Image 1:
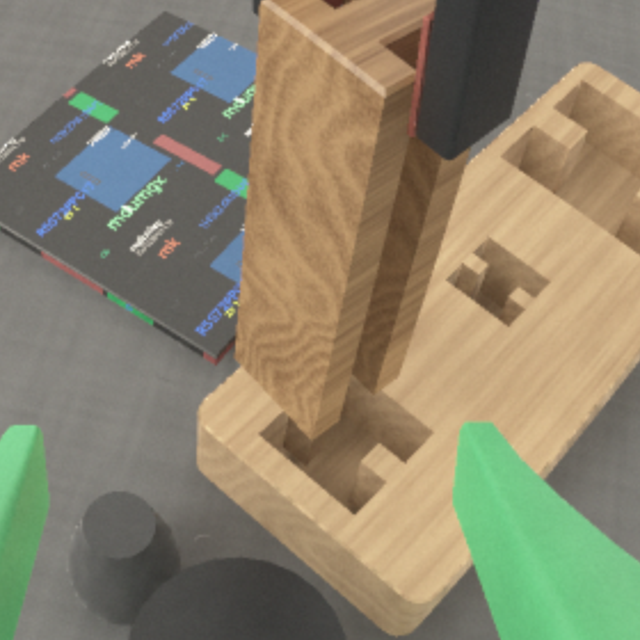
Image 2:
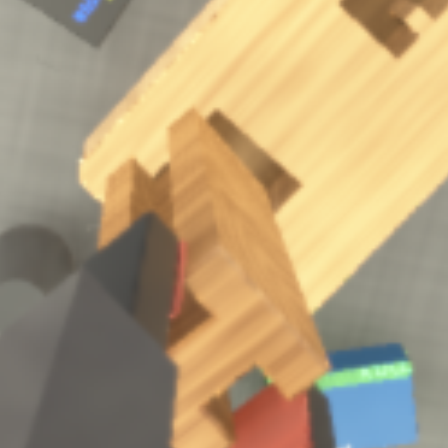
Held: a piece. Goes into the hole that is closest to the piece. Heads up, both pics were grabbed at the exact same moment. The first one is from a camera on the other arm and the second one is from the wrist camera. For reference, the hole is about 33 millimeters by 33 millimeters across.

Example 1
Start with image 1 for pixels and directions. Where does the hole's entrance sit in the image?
x=347, y=433

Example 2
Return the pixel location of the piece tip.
x=316, y=369

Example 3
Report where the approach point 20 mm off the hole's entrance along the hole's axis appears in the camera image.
x=358, y=394

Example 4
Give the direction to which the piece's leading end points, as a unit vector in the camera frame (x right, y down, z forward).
[0.02, 0.49, 0.87]

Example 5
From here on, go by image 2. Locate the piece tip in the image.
x=186, y=182

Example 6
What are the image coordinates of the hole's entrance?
x=219, y=189

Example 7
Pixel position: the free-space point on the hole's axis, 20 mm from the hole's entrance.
x=224, y=210

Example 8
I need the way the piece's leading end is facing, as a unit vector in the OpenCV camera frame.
[-0.03, -0.26, 0.97]

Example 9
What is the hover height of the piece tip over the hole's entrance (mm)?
18.6

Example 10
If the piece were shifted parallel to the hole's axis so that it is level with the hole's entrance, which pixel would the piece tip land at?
x=183, y=164

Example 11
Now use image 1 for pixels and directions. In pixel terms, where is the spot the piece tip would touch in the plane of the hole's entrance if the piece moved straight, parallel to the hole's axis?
x=308, y=407

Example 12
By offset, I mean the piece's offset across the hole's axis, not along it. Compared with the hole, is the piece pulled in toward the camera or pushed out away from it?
Pushed out

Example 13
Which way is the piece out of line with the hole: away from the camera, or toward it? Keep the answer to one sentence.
It is out of line away from the camera.

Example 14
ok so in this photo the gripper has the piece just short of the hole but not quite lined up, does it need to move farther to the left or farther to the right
farther to the right

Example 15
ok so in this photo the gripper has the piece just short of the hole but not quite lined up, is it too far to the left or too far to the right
too far to the left

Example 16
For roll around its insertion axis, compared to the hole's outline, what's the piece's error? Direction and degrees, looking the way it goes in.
Clockwise 8°

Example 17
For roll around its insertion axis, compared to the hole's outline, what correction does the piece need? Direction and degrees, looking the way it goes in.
Counterclockwise 8°

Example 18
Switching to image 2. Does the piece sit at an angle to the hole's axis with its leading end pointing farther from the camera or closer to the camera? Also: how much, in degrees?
0 deg
